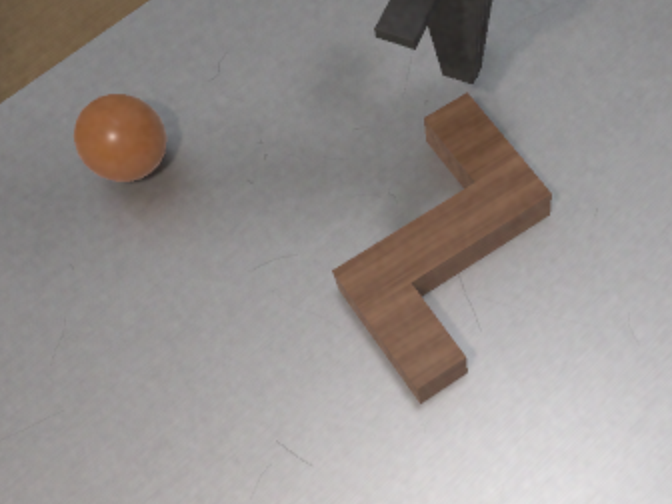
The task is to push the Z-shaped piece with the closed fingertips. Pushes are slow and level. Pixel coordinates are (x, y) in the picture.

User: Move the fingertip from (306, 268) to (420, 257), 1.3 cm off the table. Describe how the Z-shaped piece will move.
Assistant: It slides, and turns counterclockwise by about 20° (seen from above).

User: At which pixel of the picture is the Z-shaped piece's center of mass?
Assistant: (445, 241)

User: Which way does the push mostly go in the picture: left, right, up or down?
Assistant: right
